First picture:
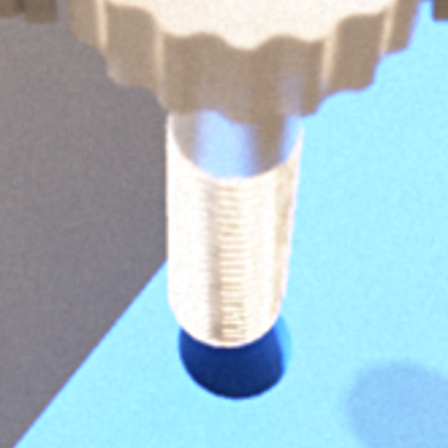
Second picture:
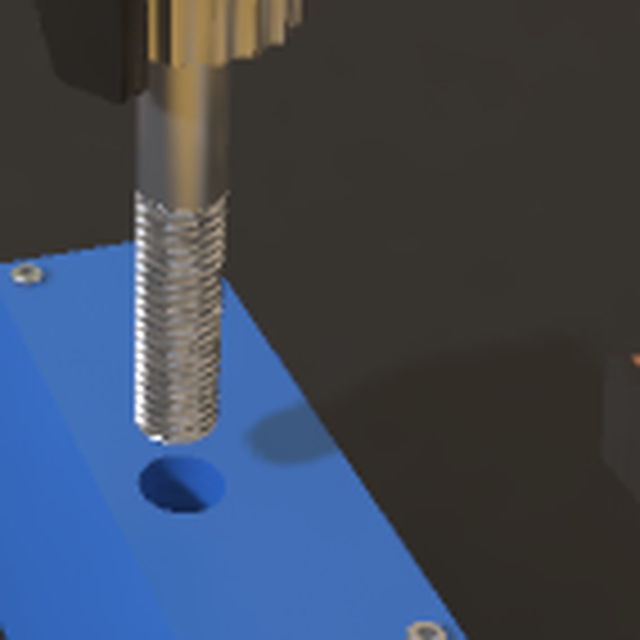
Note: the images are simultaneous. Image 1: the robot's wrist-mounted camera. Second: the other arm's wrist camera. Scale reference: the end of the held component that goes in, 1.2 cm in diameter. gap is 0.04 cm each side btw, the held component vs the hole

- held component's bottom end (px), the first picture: (226,295)
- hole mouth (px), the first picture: (235,345)
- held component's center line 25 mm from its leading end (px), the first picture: (231,194)
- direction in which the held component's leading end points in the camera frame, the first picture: [0.00, 0.50, 0.87]
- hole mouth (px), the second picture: (182,483)
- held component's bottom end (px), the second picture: (176,418)
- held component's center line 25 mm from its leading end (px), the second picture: (179,278)
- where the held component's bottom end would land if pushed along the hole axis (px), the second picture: (171,490)
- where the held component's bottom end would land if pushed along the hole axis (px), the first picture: (215,340)
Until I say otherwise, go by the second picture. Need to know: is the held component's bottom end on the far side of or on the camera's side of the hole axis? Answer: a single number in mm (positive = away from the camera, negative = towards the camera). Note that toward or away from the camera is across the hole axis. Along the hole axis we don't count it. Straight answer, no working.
-1.7
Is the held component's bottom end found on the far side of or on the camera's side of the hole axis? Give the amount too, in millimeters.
1.7 mm to the camera's side
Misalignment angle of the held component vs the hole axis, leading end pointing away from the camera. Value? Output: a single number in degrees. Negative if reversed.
4
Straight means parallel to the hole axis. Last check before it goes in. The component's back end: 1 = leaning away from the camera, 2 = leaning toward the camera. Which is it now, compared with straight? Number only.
2
